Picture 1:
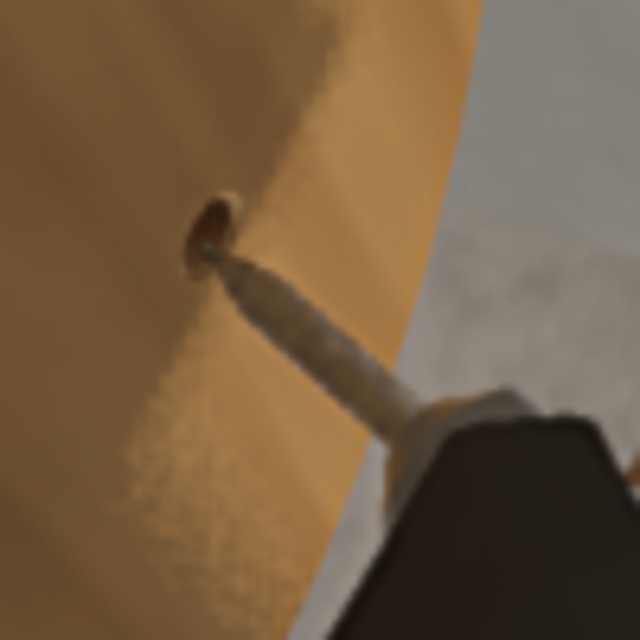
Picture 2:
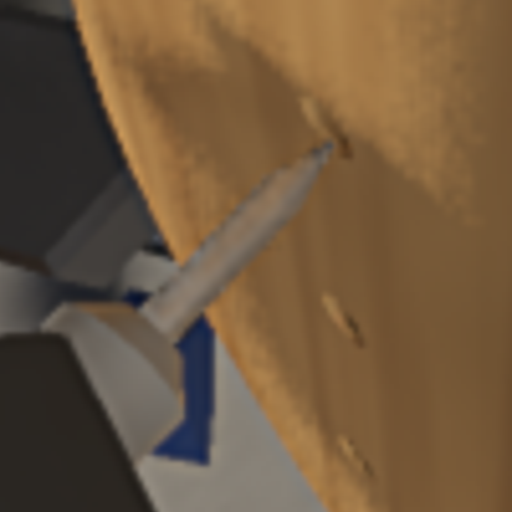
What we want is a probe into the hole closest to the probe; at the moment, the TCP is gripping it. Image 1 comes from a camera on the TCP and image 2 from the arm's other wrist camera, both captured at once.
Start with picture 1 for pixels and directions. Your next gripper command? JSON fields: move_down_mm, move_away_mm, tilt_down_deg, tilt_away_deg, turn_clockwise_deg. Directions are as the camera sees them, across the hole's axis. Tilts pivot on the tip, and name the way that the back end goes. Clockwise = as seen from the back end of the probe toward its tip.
{"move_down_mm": -0.5, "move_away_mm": 0.6, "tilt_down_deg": -10, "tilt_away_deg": 2, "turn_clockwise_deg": 0}
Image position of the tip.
(204, 246)
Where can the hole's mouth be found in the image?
(212, 237)
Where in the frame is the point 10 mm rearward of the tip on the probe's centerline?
(367, 390)
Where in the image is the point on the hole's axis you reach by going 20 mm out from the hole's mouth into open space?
(606, 462)
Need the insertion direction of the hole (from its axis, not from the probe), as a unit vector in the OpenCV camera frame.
[-0.79, -0.50, 0.37]
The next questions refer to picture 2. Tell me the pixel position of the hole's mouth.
(325, 126)
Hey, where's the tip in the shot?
(331, 141)
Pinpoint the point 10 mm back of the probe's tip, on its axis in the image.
(194, 286)
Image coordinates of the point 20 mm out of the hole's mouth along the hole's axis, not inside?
(0, 371)
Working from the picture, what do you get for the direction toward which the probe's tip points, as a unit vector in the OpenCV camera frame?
[0.69, -0.72, 0.08]
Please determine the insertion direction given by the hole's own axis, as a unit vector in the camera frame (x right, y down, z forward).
[0.80, -0.60, 0.00]
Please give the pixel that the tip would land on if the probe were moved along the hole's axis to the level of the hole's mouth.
(334, 139)
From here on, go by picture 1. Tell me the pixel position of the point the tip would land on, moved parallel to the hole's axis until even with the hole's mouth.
(200, 244)
